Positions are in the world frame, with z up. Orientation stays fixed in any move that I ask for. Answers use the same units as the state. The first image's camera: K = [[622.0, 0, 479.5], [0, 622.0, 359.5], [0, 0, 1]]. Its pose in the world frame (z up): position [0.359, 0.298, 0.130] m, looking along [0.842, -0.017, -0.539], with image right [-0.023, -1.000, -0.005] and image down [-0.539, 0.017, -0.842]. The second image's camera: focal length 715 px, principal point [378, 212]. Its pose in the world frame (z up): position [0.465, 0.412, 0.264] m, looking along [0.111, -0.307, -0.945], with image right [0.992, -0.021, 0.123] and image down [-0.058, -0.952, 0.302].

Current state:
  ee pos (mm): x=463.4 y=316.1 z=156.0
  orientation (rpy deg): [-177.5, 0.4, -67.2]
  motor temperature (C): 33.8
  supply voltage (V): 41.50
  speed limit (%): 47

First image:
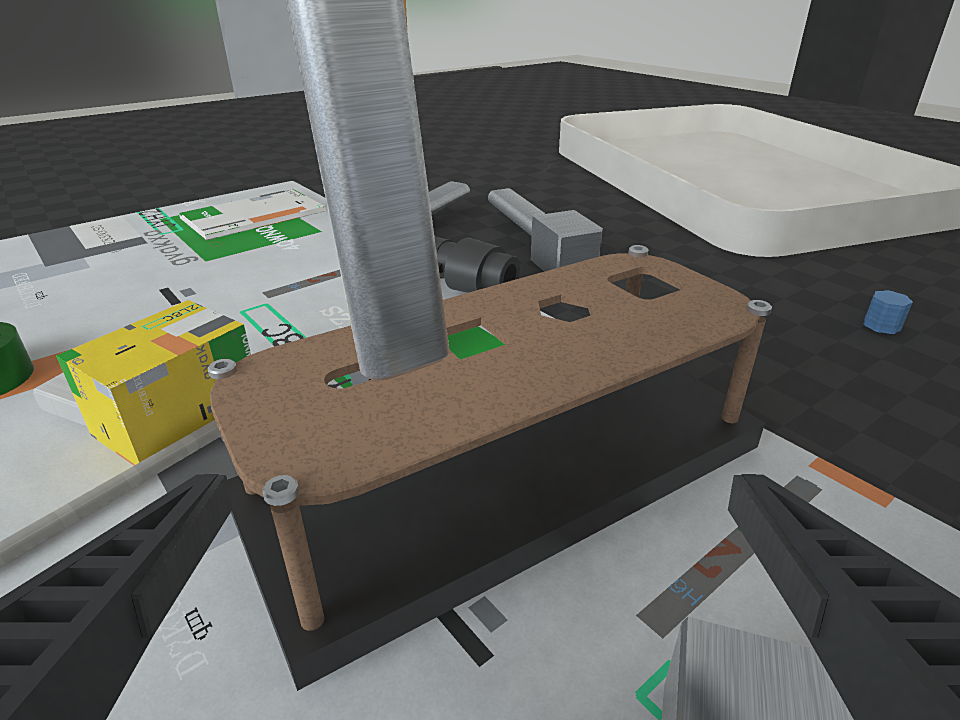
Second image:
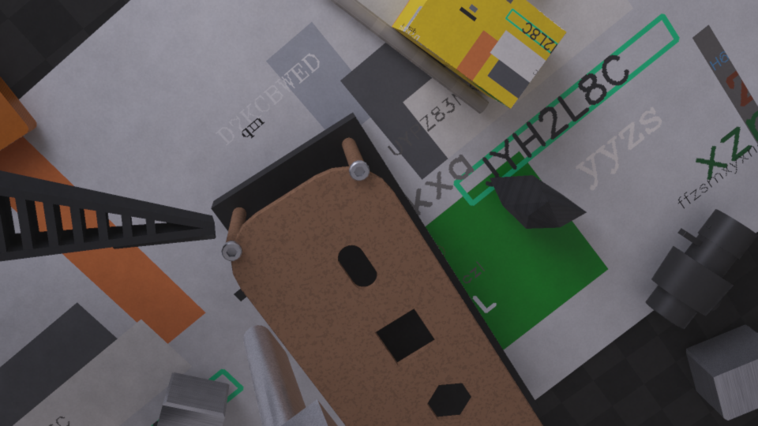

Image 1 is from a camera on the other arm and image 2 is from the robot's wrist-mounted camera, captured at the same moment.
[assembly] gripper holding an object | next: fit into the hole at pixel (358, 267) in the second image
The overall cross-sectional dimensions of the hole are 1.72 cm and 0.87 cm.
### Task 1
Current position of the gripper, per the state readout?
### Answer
x=463.4 y=316.1 z=156.0

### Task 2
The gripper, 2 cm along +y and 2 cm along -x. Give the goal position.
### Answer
x=443.4 y=336.1 z=156.0

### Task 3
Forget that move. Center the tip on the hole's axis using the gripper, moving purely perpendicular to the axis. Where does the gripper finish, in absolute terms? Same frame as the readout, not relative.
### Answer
x=493.9 y=331.1 z=156.0

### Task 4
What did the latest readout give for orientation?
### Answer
[-177.5, 0.4, -67.2]
